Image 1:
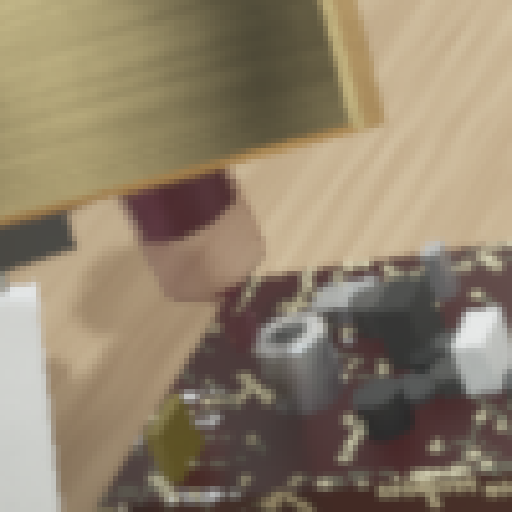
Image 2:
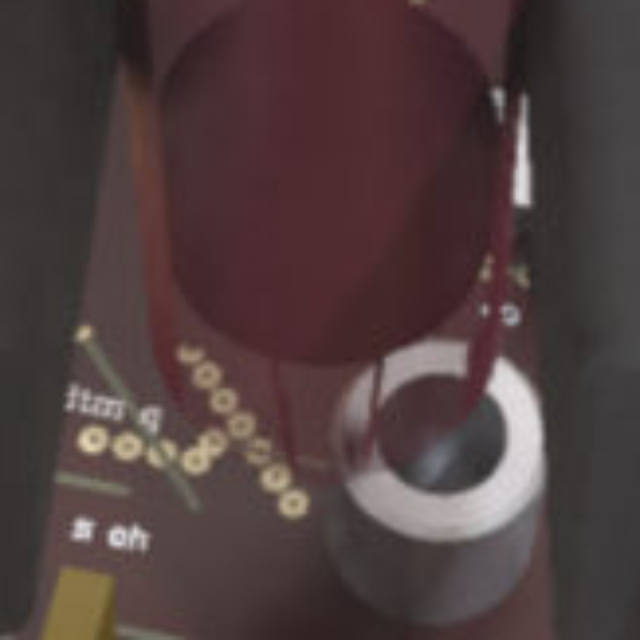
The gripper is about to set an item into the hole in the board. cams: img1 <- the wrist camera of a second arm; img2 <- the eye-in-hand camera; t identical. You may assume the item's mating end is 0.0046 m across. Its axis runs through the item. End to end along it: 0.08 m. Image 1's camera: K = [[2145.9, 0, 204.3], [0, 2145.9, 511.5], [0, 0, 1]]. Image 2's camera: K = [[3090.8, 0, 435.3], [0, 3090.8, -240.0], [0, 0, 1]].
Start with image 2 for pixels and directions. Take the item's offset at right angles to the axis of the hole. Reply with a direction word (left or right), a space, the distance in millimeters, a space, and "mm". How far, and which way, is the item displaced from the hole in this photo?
left 4.6 mm
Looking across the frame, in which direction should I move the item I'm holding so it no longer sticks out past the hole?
To the right.
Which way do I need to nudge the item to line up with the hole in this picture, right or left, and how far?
Right, 4.6 mm
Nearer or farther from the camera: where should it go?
farther
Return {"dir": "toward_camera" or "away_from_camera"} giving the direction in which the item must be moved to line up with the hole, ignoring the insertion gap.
{"dir": "away_from_camera"}
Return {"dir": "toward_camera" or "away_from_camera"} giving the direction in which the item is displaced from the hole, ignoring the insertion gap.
{"dir": "toward_camera"}
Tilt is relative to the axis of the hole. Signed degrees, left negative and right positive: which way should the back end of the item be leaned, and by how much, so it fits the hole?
+2°
